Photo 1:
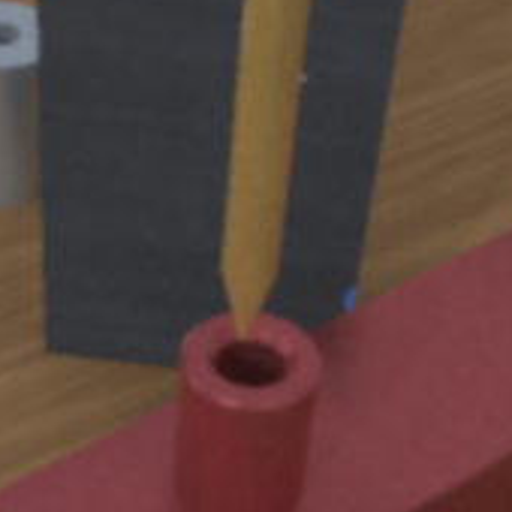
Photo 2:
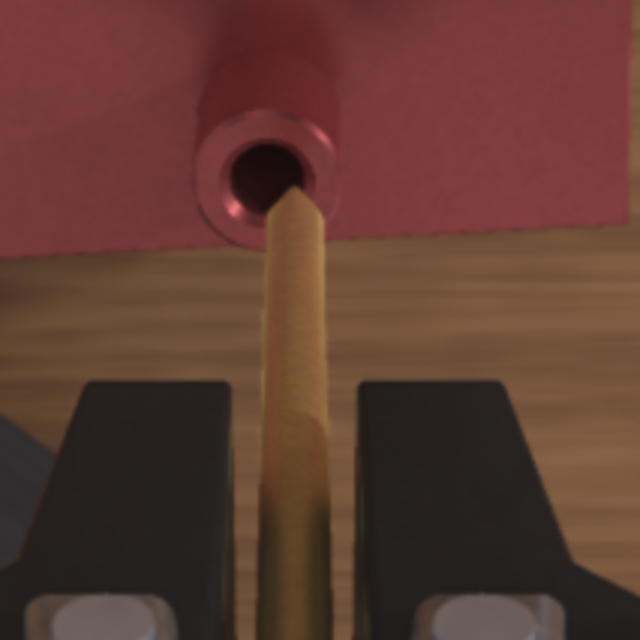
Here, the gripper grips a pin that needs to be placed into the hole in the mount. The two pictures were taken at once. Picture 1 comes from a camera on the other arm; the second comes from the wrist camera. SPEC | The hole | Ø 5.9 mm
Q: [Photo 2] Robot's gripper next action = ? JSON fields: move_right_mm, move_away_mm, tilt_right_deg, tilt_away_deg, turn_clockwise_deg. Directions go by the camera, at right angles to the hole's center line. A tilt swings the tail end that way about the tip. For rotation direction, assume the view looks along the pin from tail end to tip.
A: {"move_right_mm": -2.1, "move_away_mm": 1.1, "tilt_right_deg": 0, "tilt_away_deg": 0, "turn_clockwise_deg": 0}
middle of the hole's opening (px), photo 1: (251, 356)
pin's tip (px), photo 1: (242, 335)
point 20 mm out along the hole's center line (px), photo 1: (276, 131)
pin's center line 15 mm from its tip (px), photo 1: (260, 164)
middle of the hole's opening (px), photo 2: (267, 183)
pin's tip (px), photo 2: (294, 190)
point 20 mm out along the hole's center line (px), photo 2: (264, 297)
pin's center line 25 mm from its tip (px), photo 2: (294, 340)
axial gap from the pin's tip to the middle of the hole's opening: 3.8 mm
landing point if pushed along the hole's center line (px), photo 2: (294, 170)
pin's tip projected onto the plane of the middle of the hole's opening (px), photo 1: (238, 373)
